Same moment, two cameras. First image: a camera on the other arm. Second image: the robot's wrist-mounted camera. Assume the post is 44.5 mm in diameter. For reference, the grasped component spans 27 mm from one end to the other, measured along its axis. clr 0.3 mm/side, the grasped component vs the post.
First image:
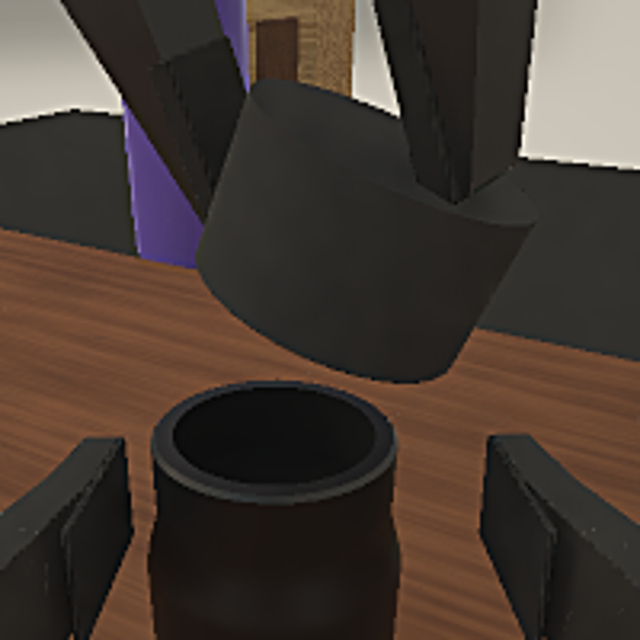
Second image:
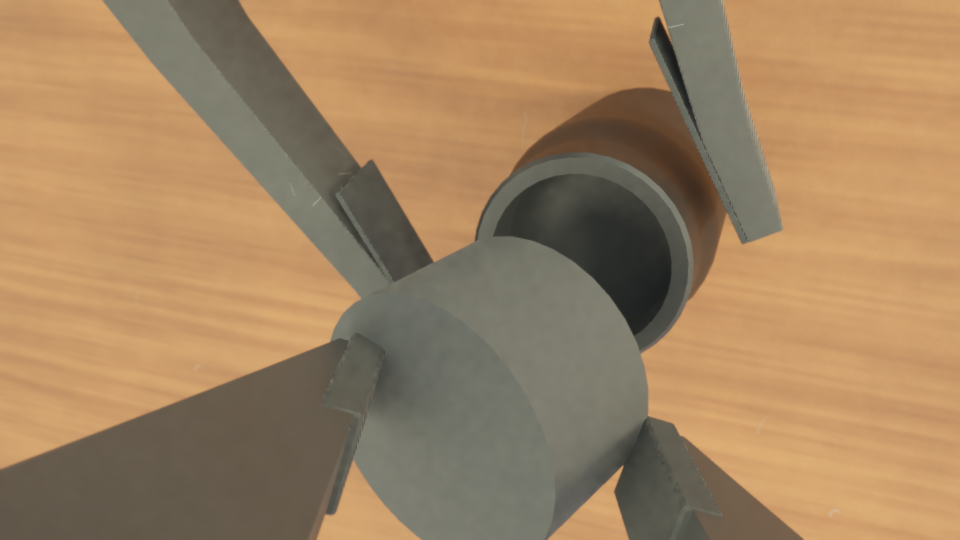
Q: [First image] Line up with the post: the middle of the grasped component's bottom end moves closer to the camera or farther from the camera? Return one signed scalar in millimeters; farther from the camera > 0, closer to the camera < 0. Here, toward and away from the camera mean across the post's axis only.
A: -9.7
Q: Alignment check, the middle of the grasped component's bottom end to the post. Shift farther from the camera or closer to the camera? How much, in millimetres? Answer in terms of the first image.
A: 9.7 mm closer
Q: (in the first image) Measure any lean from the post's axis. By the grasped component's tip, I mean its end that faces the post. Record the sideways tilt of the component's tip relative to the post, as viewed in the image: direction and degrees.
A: Left, 21°
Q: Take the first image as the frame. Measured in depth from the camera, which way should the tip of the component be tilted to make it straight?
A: Toward the camera
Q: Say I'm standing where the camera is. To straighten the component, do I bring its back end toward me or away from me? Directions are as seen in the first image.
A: Away
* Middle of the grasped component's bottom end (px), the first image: (327,302)
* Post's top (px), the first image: (274,431)
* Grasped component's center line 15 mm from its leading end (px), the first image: (363,222)
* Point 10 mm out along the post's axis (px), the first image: (274,380)
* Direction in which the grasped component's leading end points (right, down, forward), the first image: [-0.34, 0.73, 0.59]
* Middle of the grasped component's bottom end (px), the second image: (531,362)
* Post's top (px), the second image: (578,264)
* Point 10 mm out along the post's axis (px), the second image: (566,280)
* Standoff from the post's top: 20.5 mm
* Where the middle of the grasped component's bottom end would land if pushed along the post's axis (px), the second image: (558,321)
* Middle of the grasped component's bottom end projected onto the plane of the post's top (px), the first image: (323,407)
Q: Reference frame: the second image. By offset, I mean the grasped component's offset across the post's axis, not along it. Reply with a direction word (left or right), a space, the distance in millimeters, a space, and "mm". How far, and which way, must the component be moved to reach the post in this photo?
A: right 3.7 mm
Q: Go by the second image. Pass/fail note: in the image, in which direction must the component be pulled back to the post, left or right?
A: Right
